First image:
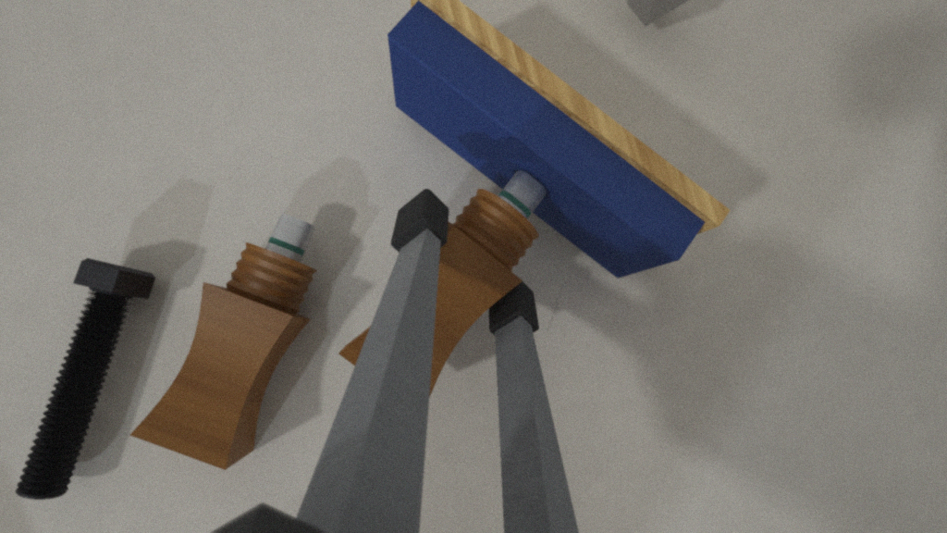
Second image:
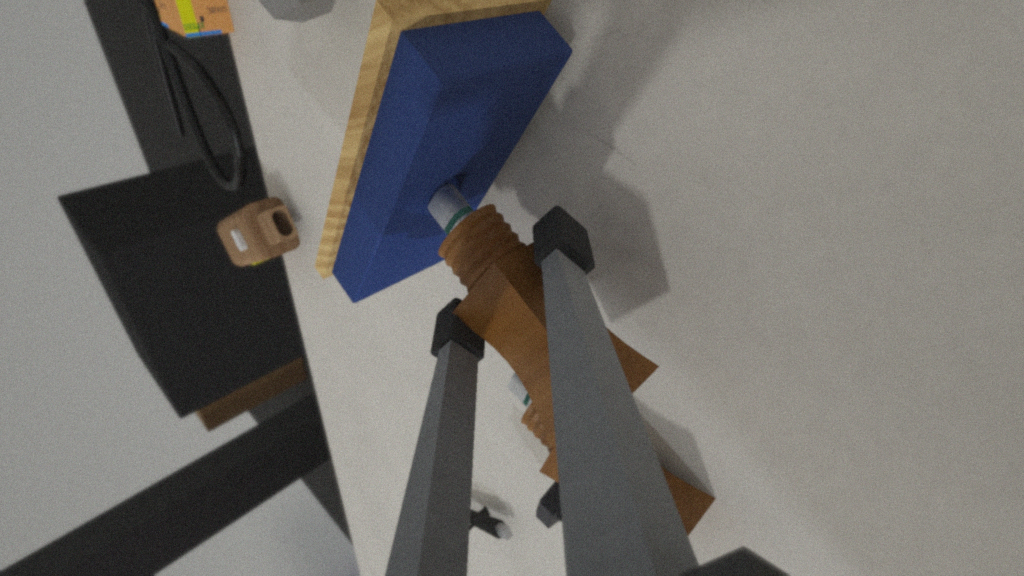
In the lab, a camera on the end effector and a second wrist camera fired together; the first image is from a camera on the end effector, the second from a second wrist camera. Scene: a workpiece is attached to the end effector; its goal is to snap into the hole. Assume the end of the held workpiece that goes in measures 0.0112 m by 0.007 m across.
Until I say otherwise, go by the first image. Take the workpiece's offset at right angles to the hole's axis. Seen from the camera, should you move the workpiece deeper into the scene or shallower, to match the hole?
Deeper

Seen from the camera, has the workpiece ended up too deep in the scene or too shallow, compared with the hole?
Too shallow

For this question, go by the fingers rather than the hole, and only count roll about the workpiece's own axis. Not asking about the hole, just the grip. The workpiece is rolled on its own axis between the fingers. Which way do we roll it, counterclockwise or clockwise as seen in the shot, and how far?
Clockwise, 22°

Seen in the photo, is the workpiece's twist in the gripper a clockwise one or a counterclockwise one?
It's a counterclockwise twist.

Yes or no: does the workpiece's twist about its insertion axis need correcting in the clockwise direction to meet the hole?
No

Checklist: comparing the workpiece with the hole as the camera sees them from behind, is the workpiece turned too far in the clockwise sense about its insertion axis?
Yes

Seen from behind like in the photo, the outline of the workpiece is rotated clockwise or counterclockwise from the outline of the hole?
clockwise
